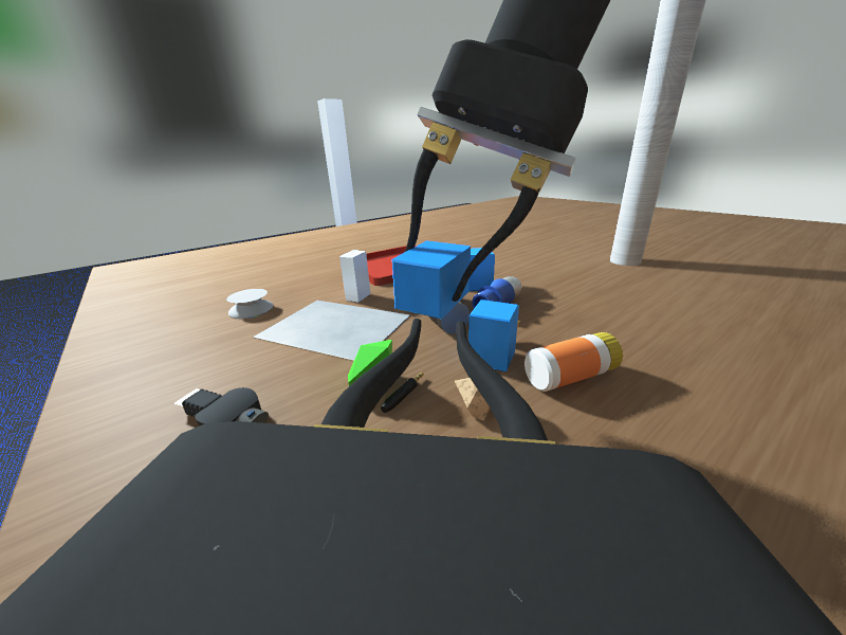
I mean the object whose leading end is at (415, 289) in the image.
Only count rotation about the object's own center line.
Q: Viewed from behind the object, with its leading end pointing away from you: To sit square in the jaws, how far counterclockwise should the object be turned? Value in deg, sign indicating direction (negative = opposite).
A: +17
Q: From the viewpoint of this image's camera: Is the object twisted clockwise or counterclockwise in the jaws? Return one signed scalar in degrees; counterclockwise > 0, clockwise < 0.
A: +17
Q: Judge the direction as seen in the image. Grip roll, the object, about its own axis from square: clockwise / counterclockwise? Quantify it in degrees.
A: 17 deg counterclockwise
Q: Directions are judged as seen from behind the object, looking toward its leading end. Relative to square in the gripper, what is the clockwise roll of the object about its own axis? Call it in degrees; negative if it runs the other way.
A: +17
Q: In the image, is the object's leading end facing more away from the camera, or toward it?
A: toward
